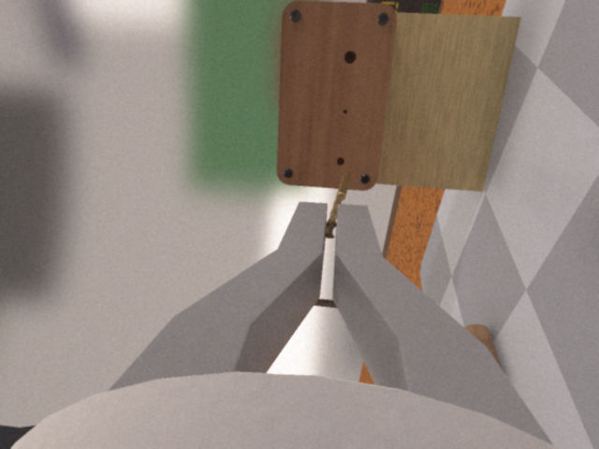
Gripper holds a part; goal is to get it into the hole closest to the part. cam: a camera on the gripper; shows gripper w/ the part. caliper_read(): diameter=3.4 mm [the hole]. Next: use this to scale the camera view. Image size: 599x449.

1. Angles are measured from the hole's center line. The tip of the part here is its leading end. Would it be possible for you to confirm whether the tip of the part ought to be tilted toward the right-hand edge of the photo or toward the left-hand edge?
It ought to be tilted toward the left-hand edge.
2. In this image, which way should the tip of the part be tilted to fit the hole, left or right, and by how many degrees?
Left, 5 degrees
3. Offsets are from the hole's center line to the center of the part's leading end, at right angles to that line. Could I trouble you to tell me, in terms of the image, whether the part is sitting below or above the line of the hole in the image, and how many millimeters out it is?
Below, 3 mm
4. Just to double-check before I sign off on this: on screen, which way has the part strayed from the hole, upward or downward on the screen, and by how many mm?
Downward, 3 mm
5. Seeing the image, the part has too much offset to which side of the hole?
The right
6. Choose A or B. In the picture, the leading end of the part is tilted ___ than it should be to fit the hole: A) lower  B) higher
B
